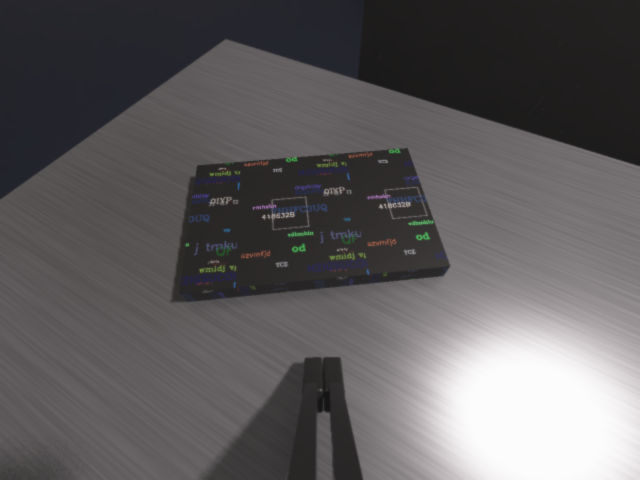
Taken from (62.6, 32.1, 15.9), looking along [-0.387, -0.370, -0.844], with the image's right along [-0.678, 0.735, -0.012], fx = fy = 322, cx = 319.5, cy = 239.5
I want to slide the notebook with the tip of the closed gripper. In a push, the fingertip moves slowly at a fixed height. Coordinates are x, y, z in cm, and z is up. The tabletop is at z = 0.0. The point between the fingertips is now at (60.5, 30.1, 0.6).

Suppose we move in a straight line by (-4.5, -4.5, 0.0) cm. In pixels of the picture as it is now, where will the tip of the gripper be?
(317, 246)

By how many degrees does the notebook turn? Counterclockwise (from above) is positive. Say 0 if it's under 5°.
0

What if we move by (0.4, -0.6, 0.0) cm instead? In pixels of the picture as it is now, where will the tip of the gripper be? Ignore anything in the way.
(307, 364)
